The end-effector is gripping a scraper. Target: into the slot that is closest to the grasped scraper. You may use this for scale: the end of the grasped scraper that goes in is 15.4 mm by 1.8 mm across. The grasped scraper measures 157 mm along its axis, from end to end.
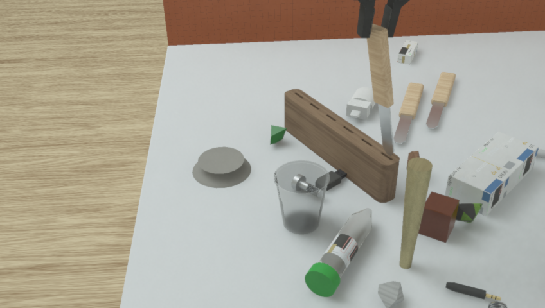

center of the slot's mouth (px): [386, 156]
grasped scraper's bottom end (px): [389, 154]
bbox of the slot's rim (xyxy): [380, 152, 392, 160]
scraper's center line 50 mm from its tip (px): [385, 118]
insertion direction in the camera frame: [0.02, 0.82, 0.57]
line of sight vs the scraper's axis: 50°
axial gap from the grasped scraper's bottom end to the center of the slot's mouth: 2.6 mm
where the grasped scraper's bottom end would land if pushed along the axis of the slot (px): [388, 156]
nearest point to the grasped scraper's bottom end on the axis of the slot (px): [386, 154]
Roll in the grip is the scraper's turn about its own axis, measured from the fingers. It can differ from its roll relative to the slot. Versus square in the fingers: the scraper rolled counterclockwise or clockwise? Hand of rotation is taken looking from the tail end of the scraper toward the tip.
counterclockwise
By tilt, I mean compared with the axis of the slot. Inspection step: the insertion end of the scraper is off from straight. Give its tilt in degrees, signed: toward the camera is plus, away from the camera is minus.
-6°
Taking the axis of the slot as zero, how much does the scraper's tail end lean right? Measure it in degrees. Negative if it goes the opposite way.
-9
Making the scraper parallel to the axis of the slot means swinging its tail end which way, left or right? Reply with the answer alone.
right
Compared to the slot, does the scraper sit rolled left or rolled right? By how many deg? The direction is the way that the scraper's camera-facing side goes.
Can't tell exactly from this view: probably between 13° left and 17° right. A closer look or another angle would help.
